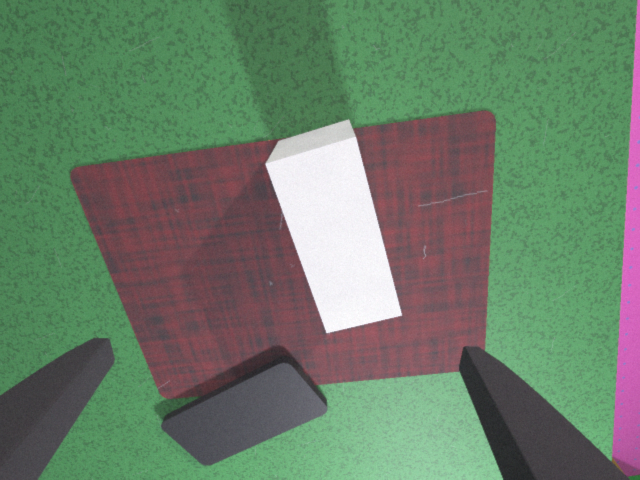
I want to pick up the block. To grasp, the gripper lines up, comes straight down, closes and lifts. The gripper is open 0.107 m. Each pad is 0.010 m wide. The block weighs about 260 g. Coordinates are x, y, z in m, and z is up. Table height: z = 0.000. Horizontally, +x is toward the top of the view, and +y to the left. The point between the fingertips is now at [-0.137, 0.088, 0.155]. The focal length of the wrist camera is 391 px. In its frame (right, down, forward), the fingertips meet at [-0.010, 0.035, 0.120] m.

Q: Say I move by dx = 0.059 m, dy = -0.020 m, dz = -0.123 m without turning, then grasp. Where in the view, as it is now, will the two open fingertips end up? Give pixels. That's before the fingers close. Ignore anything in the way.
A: [240, 104] and [442, 108]

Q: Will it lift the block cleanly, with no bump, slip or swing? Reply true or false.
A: false
